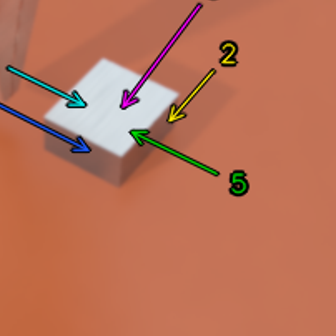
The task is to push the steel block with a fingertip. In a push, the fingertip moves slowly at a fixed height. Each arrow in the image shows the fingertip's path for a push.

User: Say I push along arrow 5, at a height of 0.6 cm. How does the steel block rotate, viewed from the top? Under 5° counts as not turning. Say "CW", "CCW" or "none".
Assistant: none
